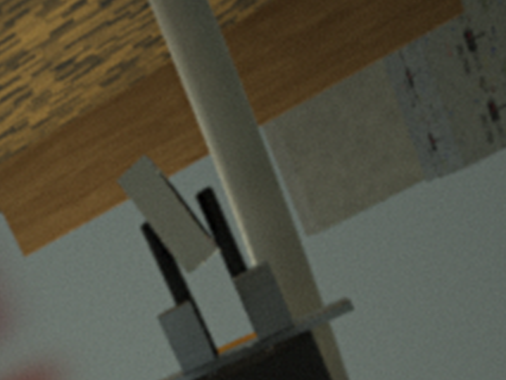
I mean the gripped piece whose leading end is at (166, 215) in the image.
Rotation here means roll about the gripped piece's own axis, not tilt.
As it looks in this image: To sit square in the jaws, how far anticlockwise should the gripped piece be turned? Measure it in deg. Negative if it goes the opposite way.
-12
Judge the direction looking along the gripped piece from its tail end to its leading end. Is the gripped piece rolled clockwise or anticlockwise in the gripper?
clockwise
